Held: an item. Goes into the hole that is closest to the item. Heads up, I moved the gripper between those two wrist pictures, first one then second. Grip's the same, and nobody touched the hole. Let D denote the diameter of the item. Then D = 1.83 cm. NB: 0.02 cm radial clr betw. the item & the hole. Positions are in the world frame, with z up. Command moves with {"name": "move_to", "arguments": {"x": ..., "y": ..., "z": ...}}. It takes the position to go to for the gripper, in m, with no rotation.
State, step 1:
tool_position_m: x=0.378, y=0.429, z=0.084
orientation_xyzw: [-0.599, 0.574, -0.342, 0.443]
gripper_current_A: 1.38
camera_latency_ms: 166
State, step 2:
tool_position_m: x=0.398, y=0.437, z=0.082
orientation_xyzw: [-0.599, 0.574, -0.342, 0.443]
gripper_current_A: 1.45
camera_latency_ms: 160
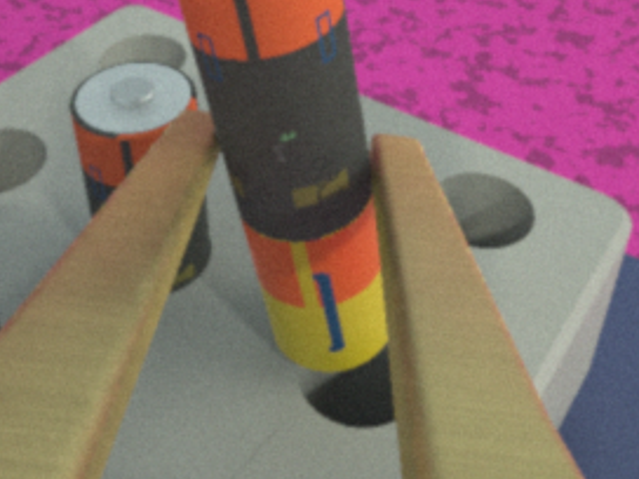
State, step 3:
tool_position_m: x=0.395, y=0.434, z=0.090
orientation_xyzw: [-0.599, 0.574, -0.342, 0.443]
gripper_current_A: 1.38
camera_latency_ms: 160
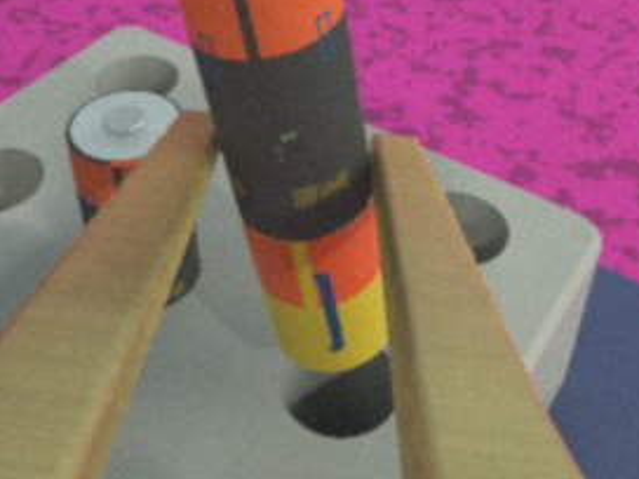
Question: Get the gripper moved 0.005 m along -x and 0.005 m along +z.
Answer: {"name": "move_to", "arguments": {"x": 0.390, "y": 0.434, "z": 0.095}}

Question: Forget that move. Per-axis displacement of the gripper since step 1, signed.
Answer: x=0.017, y=0.005, z=0.006

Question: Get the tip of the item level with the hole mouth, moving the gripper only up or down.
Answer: {"name": "move_to", "arguments": {"x": 0.395, "y": 0.434, "z": 0.079}}
